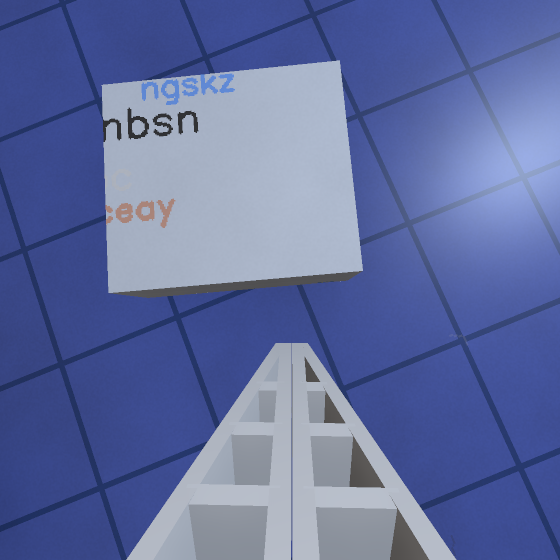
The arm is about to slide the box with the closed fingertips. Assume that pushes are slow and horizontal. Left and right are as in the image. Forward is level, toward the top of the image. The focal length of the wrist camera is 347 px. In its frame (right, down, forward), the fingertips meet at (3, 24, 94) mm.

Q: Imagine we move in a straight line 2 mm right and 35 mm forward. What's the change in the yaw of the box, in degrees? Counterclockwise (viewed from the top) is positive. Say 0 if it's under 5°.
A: 15
